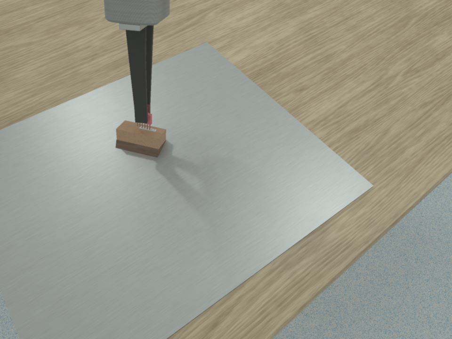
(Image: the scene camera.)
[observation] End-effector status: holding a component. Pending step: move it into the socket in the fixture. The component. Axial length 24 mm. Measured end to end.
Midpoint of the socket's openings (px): (147, 128)
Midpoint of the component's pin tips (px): (143, 127)
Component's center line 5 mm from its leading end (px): (143, 124)
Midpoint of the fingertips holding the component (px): (142, 119)
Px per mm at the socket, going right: 0.8
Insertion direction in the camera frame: [-0.10, 0.81, 0.58]
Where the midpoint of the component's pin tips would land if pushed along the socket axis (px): (143, 129)

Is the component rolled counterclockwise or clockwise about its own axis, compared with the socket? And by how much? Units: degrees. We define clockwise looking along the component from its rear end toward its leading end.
Can't tell exactly from this view: somewhere between 10 degrees clockwise and 23 degrees counterclockwise. I'd look again from closer, or from another side.

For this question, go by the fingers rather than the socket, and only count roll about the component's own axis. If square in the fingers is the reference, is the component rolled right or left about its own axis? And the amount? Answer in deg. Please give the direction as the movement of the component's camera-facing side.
Unclear from this view: somewhere between 42 degrees left and 9 degrees left. I'd look again from closer, or from another side.

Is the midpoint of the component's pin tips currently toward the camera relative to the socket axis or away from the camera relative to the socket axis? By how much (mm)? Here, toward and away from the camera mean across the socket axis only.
Hard to tell from this view: probably between 7.0 mm toward and 5.0 mm away. I'd look again from closer, or from another side.
